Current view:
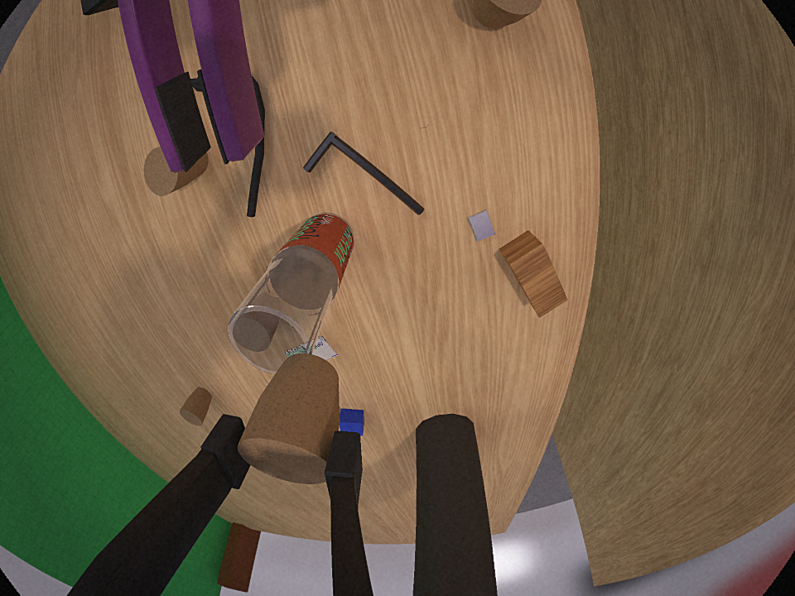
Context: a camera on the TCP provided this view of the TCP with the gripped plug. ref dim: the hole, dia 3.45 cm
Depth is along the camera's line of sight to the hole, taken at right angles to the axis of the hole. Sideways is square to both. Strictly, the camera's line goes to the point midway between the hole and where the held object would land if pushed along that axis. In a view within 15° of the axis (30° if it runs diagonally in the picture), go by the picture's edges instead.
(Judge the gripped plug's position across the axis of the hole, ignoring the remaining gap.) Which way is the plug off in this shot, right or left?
It's off to the right.
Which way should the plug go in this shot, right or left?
It should go left.
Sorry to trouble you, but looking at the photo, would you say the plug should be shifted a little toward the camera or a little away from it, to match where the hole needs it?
toward
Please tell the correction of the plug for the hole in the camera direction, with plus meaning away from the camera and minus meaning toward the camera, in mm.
-6.0 mm
